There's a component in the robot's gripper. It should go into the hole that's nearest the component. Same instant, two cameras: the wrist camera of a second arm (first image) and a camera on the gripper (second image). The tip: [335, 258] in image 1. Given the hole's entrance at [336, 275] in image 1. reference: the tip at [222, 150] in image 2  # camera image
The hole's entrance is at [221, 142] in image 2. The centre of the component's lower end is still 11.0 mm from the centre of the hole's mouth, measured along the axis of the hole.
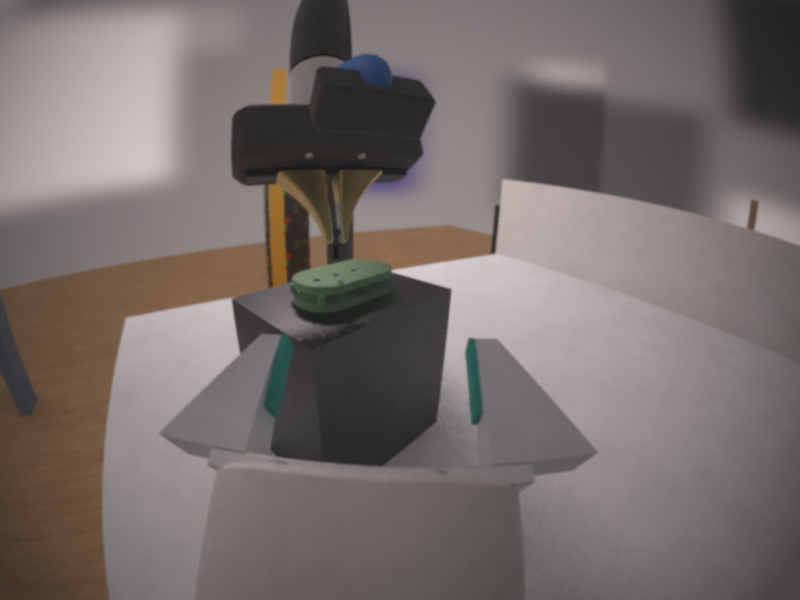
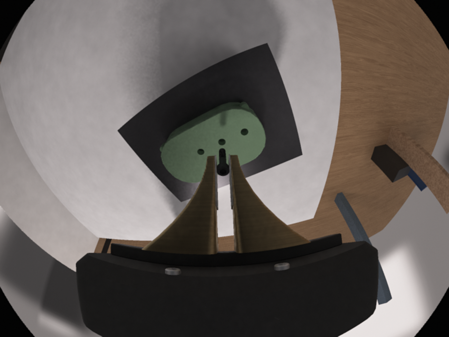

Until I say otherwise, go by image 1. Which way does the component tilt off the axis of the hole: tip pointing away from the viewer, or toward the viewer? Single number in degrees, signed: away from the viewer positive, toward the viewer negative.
0
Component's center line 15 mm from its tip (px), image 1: [335, 236]
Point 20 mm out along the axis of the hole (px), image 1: [335, 245]
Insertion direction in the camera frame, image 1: [-0.04, 0.94, 0.34]
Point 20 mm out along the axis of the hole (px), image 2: [222, 159]
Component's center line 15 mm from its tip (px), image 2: [222, 166]
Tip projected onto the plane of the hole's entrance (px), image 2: [221, 142]
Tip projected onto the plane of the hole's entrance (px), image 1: [336, 275]
